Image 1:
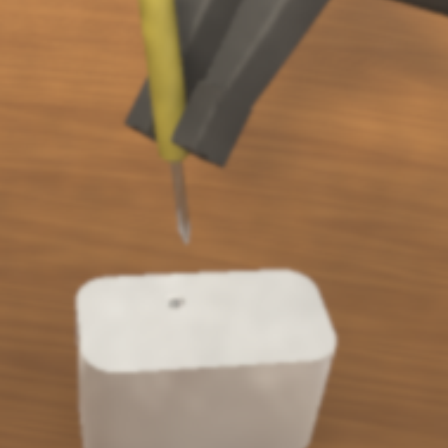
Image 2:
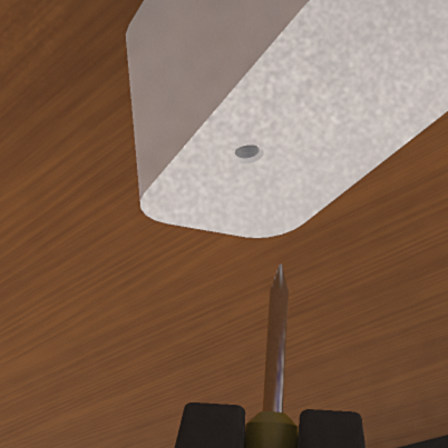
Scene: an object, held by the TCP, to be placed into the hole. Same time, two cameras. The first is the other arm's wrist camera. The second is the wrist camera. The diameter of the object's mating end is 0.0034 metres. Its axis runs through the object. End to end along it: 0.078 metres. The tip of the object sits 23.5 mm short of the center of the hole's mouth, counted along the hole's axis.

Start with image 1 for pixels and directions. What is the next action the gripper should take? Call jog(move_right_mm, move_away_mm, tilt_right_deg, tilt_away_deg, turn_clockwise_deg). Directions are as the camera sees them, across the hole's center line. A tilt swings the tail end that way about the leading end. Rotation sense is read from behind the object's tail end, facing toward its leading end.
jog(-1.9, 2.0, 11, -6, 0)
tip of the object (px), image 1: (186, 244)
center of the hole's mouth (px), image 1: (174, 301)
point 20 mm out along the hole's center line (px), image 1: (179, 248)
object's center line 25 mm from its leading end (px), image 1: (176, 164)
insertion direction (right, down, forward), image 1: [-0.08, 0.71, 0.70]
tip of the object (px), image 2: (280, 264)
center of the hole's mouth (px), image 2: (247, 154)
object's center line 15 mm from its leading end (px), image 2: (276, 346)
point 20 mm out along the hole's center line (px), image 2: (262, 248)
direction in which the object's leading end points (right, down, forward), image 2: [0.06, -0.95, 0.32]
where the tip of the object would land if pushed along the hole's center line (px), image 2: (262, 153)
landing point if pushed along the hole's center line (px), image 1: (180, 306)
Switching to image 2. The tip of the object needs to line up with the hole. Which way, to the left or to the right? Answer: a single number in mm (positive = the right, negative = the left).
-2.7
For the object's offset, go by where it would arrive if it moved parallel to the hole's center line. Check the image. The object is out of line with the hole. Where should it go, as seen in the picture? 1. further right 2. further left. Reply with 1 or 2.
2
